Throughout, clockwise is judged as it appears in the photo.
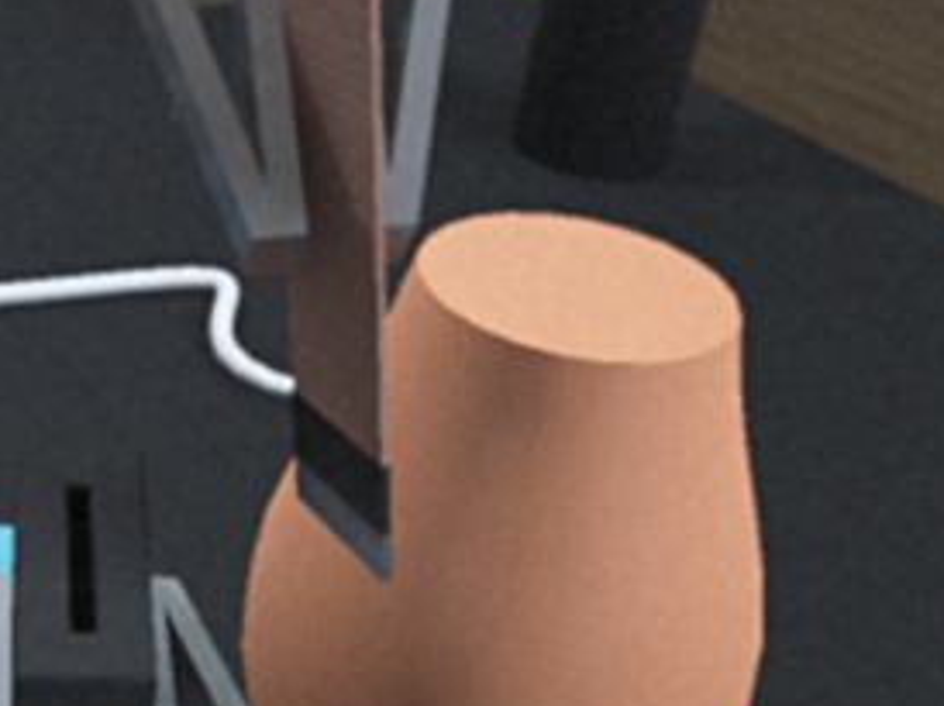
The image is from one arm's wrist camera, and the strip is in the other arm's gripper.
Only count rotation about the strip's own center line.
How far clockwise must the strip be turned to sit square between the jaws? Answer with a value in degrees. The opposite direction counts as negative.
20.2
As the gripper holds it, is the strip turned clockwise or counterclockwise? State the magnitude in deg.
counterclockwise, 20.2°
